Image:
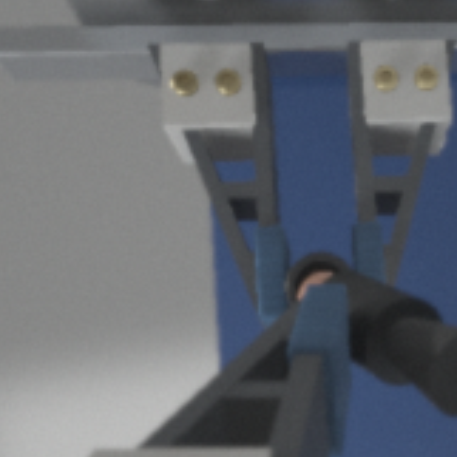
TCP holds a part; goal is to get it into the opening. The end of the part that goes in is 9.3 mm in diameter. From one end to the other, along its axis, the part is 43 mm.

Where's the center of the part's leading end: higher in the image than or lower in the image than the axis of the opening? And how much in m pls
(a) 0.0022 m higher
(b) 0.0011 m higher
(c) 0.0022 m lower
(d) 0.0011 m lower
c
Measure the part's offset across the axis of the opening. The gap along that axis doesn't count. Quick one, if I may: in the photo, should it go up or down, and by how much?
Up, 2.2 mm
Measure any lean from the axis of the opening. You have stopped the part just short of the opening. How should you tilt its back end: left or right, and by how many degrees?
Left, 26°
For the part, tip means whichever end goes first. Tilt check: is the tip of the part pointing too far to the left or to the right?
left
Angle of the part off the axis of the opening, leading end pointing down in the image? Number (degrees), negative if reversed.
-14
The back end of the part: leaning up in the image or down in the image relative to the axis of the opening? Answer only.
down
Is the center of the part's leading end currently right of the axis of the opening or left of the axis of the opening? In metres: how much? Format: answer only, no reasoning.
right, 0.0003 m
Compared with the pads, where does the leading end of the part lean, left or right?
left
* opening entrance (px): (321, 287)
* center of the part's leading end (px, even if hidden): (322, 298)
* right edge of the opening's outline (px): (348, 287)
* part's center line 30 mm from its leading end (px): (412, 345)
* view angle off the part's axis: 28°
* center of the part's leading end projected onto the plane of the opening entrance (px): (323, 299)
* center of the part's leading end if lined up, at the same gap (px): (320, 285)
